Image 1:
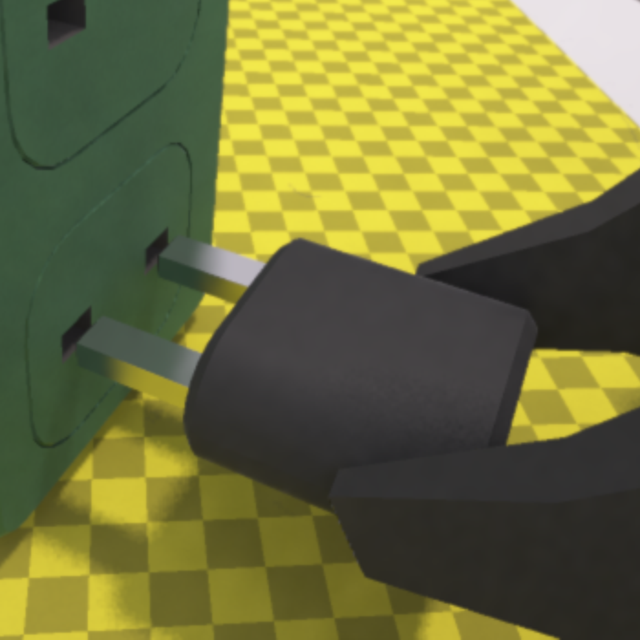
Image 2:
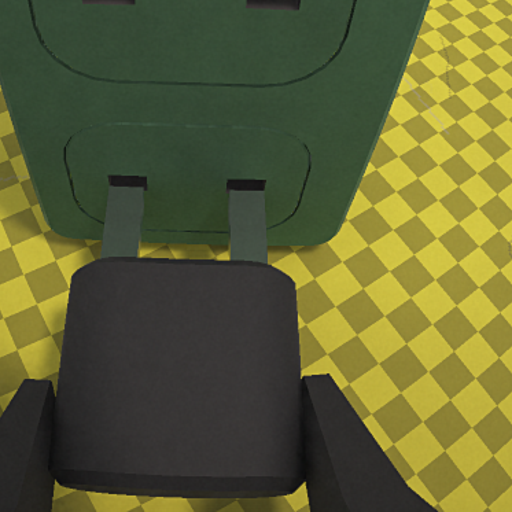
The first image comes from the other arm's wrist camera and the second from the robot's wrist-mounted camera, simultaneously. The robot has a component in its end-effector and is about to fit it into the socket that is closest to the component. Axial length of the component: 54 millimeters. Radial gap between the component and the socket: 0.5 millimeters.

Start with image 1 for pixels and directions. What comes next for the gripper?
It's lined up and straight, so push it straight in.
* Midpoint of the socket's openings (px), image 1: (119, 289)
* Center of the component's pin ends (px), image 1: (129, 294)
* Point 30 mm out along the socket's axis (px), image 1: (314, 360)
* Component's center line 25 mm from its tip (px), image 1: (290, 353)
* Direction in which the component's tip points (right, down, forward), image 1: [-0.90, -0.28, 0.33]
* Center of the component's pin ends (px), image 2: (186, 192)
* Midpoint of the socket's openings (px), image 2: (186, 185)
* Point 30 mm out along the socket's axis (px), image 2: (181, 338)
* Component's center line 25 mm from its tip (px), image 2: (182, 319)
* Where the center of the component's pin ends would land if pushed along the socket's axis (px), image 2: (186, 185)
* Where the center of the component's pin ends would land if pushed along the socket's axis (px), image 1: (119, 290)

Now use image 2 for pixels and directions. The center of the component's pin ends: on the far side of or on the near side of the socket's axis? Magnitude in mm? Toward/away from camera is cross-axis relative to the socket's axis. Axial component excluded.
Far side, 0.2 mm
